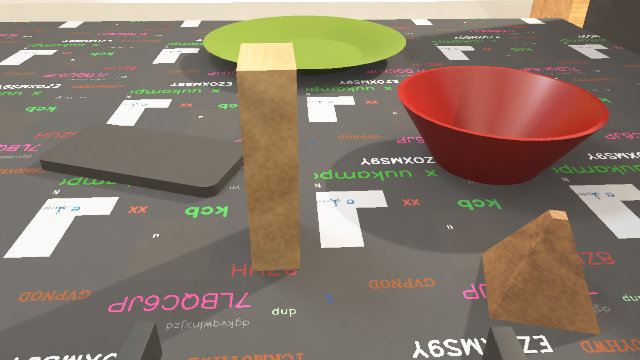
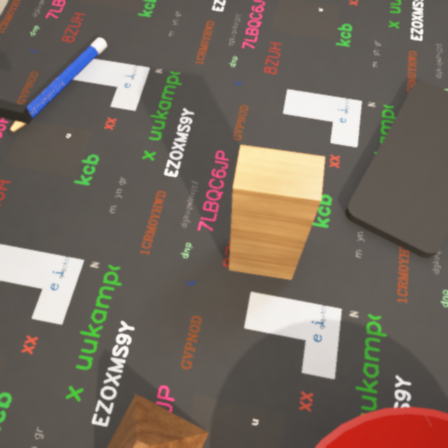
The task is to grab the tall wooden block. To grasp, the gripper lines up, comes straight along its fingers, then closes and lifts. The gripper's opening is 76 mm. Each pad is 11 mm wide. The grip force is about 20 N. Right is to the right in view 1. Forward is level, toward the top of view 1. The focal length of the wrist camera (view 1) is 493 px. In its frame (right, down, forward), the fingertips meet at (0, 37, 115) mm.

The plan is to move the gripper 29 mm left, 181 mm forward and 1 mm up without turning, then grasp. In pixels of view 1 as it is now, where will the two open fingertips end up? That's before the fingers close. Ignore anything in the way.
(198, 78) and (336, 79)

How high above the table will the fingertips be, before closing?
93 mm

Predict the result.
It's held firmly, and lifts cleanly.

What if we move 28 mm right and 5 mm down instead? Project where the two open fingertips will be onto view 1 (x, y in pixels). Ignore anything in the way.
(281, 352) and (601, 357)

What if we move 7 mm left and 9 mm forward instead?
(142, 310) and (448, 315)

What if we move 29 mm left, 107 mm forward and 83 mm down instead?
(187, 286) and (338, 288)

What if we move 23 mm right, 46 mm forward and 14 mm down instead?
(275, 258) and (508, 261)

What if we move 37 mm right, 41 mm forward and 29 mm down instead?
(319, 303) and (547, 306)
